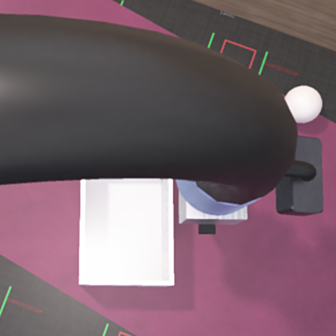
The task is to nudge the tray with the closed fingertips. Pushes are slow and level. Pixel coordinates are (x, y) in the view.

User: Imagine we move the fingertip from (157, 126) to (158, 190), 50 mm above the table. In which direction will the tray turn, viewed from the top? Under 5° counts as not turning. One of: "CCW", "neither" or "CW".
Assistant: CW
